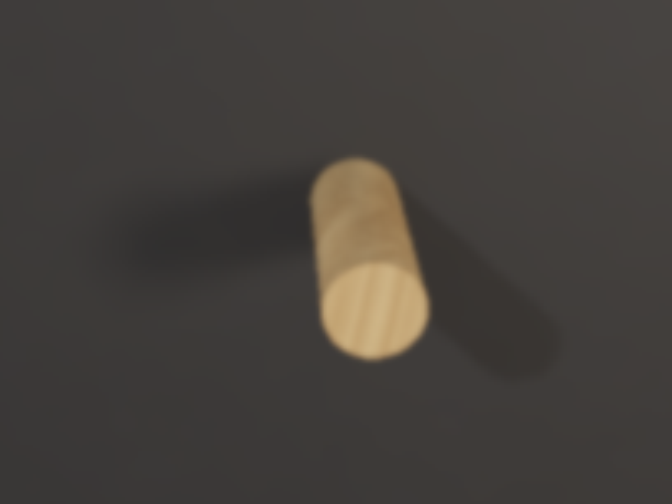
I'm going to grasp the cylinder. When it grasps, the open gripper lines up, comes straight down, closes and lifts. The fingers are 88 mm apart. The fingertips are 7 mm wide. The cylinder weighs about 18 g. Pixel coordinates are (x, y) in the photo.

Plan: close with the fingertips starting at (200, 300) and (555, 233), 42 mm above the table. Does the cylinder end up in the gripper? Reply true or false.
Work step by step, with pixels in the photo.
Way in: clear.
The fingers overlap it by 28 mm from their tips.
Width at the pads: 22 mm
Once gripped, the pads press on it head-on.
Weight: about 18 g
Center of mass: (363, 250), 2 mm horizontally from the middle of where it's gripped
The pads can hold that.
Answer: true
